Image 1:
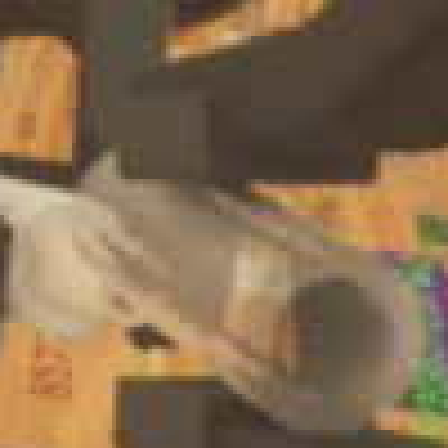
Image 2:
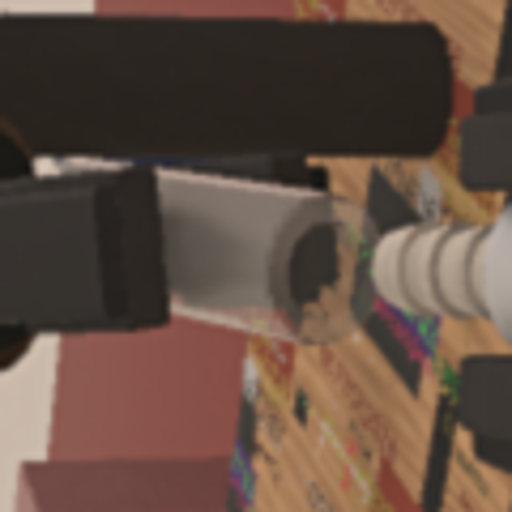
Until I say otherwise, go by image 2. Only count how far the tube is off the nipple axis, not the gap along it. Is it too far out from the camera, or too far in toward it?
Too far in toward the camera, 7 mm.

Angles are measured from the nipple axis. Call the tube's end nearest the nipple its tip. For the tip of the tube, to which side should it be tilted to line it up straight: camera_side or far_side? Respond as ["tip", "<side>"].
["tip", "far_side"]

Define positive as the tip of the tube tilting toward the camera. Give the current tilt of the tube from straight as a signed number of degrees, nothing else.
6

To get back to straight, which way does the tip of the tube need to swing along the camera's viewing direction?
Away from the camera

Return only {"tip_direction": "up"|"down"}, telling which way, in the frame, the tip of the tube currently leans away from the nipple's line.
{"tip_direction": "down"}

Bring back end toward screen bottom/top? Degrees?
Toward screen bottom, 5°
